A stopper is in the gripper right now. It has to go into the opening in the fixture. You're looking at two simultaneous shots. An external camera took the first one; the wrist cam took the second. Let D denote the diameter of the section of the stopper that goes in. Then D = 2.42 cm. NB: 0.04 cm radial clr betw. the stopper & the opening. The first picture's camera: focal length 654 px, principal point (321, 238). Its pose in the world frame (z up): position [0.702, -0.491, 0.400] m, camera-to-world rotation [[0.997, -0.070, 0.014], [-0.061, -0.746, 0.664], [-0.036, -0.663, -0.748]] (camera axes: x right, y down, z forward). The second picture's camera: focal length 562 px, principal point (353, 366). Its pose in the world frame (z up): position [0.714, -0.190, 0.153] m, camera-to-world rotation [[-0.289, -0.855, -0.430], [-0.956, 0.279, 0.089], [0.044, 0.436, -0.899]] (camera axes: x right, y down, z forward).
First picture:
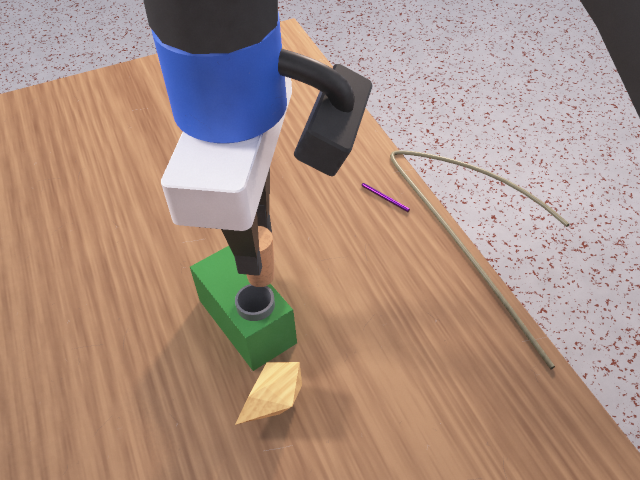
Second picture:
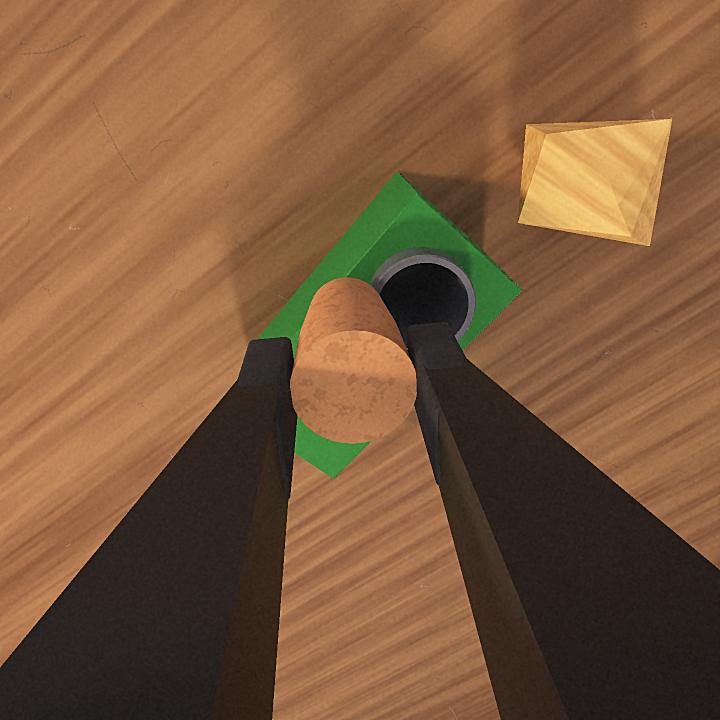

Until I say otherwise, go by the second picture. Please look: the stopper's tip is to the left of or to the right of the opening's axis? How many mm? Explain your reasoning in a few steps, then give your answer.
Tip at (346, 313), opening at (422, 307)
Gap along the axis ≈ 0.1 mm
Pushed straight in, it lands at (346, 313)
Its miss has a component of 74.8 px left
Scale that way ≈ 3.7 px/mm
Offset = 74.8 / 3.7 = 20.2 mm
So: left, 20.2 mm
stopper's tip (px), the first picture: (260, 276)
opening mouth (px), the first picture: (254, 298)
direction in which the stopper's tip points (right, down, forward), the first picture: [0.04, 0.66, 0.75]
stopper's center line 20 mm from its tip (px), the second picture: (349, 342)
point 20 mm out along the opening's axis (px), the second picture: (435, 336)
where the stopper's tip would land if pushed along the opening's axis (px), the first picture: (261, 276)
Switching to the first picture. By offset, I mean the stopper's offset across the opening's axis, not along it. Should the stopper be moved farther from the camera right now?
No
